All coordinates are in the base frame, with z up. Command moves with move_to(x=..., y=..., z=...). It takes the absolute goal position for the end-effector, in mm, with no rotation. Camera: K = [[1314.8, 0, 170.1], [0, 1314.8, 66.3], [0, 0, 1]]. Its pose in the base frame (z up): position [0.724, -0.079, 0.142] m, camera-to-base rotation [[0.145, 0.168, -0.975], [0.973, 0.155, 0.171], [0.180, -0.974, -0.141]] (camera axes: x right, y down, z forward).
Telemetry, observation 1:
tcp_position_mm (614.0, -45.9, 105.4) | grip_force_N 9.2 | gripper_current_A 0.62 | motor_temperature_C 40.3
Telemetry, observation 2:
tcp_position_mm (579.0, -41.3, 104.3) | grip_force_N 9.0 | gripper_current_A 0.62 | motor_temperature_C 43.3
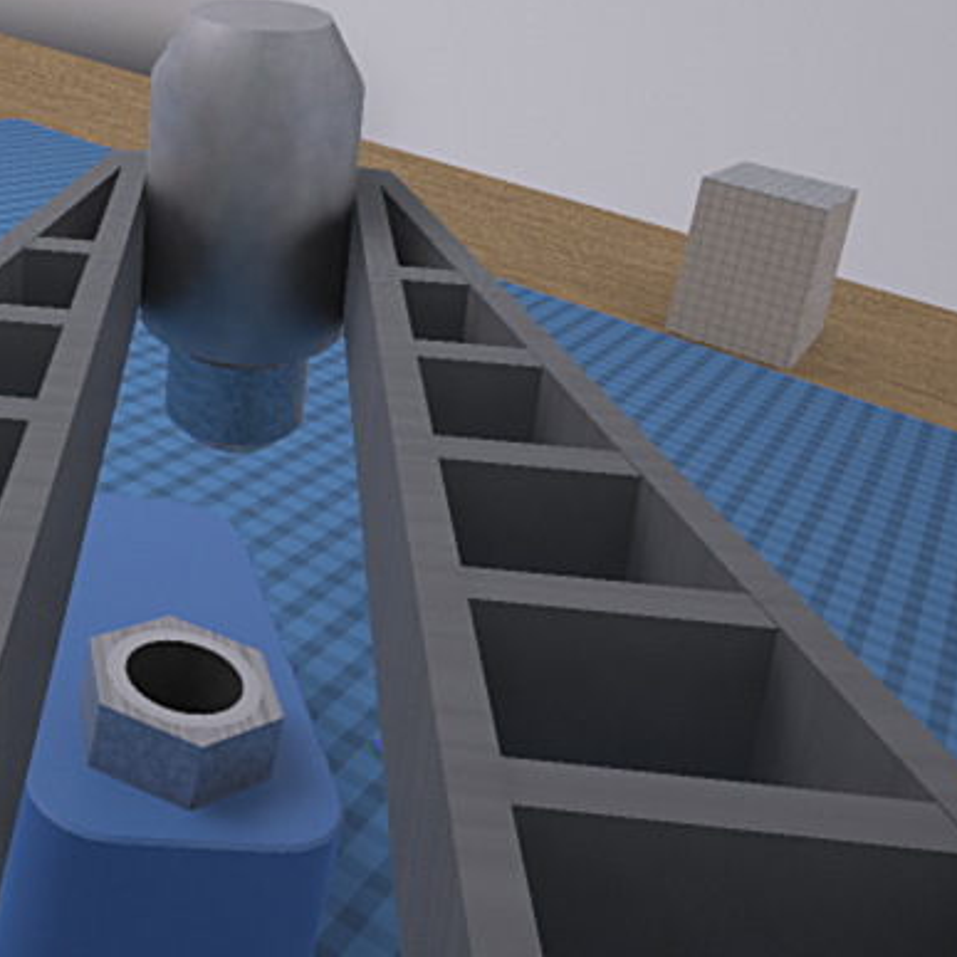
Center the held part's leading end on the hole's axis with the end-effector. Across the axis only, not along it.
move_to(x=560.7, y=-35.9, z=104.3)

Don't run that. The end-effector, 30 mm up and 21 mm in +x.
move_to(x=600.0, y=-41.3, z=134.3)
